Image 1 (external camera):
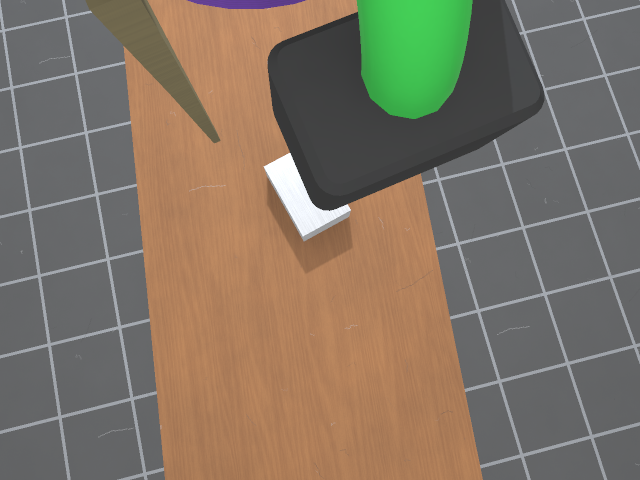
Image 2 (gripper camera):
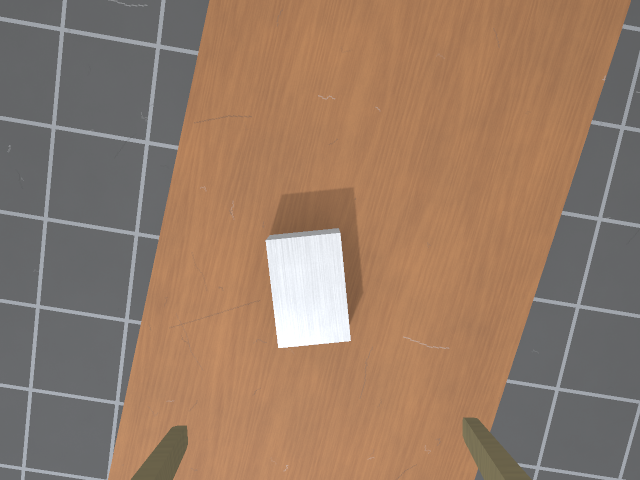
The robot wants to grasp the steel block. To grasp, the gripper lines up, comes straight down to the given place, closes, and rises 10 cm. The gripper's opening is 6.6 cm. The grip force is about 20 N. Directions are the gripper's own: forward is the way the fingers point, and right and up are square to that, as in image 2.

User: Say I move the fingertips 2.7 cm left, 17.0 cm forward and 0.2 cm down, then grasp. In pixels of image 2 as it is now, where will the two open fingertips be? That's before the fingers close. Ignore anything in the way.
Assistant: [221, 284] and [331, 281]

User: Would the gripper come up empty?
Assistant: Yes
